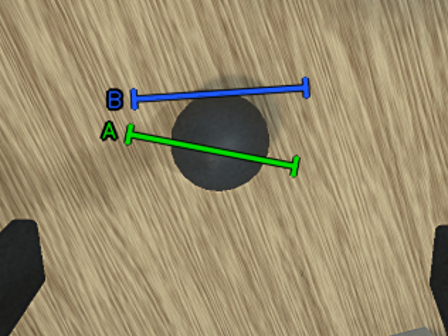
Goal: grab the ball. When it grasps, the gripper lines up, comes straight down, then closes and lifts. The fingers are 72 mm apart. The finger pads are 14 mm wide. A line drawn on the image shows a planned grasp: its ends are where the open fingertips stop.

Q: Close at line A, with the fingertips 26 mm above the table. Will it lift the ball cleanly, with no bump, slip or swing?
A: Yes
